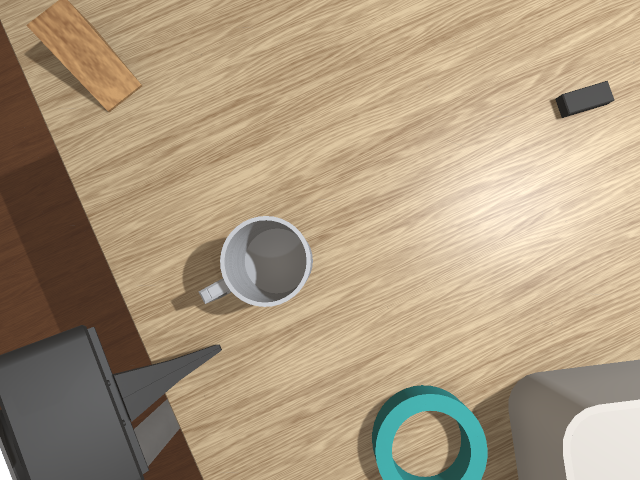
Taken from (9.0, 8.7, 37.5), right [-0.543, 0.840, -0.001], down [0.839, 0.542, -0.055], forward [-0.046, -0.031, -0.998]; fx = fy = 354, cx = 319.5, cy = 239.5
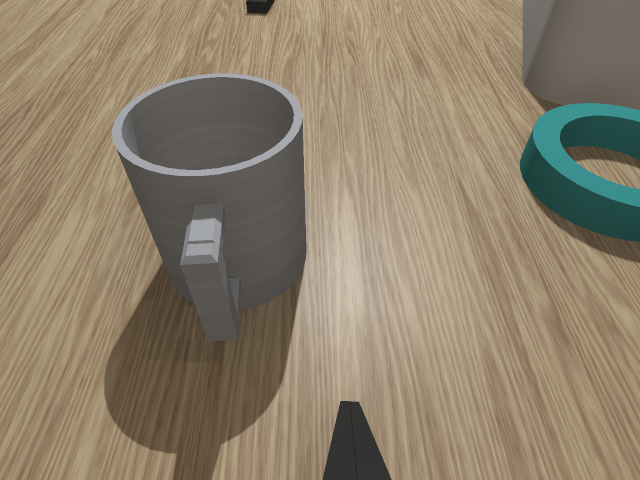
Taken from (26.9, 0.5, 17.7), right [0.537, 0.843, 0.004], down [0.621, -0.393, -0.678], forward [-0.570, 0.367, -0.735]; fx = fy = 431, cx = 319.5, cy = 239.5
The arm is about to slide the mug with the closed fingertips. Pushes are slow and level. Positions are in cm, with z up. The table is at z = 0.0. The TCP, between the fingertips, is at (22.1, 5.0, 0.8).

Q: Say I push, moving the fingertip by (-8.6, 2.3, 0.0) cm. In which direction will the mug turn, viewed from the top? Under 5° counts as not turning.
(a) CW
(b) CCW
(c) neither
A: b
